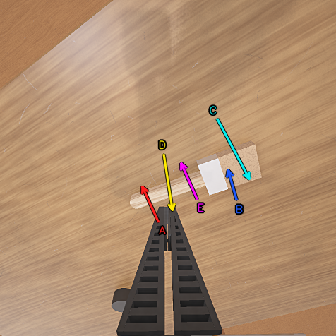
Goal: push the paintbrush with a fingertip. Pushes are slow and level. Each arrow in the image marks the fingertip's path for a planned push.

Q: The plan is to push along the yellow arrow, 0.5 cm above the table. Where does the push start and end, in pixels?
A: From (163, 154) to (172, 209)

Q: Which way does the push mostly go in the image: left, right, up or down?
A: down

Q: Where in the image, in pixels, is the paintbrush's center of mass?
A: (204, 177)

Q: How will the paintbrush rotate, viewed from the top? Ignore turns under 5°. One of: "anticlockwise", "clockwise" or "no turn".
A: anticlockwise
